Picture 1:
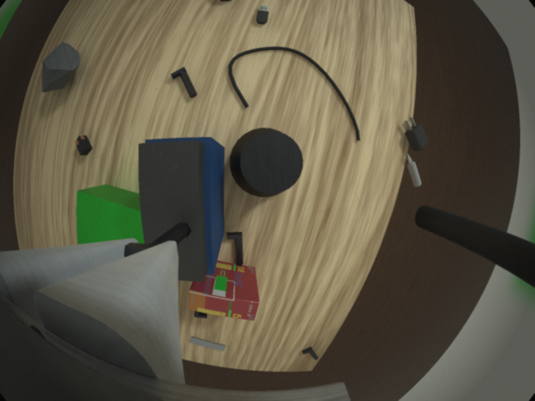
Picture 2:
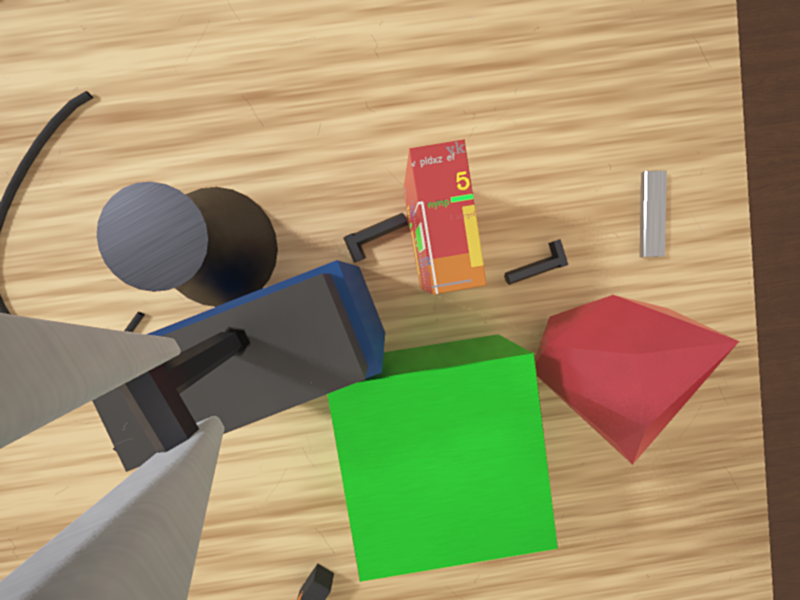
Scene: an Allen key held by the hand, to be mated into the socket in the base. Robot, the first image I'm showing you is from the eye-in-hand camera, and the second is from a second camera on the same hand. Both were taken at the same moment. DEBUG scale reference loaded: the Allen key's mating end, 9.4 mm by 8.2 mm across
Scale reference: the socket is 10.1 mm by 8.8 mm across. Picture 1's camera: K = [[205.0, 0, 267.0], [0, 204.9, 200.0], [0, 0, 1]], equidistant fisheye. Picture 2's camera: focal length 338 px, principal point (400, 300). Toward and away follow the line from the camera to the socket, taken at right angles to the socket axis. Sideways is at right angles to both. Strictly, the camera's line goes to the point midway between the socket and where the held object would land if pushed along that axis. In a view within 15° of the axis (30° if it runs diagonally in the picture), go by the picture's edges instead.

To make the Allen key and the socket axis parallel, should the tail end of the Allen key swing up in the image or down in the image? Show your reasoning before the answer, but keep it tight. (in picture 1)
Leading end at (182, 229)
20 mm back along its center line: (169, 240)
If it were straight, that would be at (172, 241)
The difference has a component of 1.0 px up in the image
At about 1.74 px/mm, that's 1.0 / 1.74 = 0.6 mm
Its tail end leans asin(0.6 / 20) = 2° that way, so its leading end points down in the image
Answer: down

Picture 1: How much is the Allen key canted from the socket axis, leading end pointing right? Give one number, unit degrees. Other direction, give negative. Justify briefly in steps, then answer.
Leading end at (182, 229)
20 mm back along its center line: (169, 240)
If it were straight, that would be at (172, 241)
The difference has a component of 2.7 px left
At about 1.68 px/mm, that's 2.7 / 1.68 = 1.6 mm
Its tail end leans asin(1.6 / 20) = 5° that way, so its leading end points right
Answer: 5

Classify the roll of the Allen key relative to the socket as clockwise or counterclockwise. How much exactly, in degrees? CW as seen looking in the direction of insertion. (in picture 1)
counterclockwise, 2 degrees

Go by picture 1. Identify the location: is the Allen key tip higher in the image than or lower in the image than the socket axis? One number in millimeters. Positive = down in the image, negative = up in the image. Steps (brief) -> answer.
Leading end at (182, 229), socket at (183, 230)
Gap along the axis ≈ 2.0 mm
Pushed straight in, it lands at (183, 228)
Its miss has a component of 2.0 px up in the image
Scale that way ≈ 1.5 px/mm
Offset = 2.0 / 1.5 = 1.3 mm
Answer: -1.3
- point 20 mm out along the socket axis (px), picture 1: (173, 242)
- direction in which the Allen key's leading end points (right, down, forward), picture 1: [-0.03, -0.16, 0.99]
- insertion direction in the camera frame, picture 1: [-0.11, -0.18, 0.98]
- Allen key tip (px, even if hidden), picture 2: (228, 343)
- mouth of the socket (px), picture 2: (235, 341)
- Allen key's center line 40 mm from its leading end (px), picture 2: (149, 390)
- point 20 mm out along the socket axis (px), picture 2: (204, 354)
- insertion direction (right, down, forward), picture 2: [-0.03, -0.07, 1.00]
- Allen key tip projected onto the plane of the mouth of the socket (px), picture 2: (231, 342)
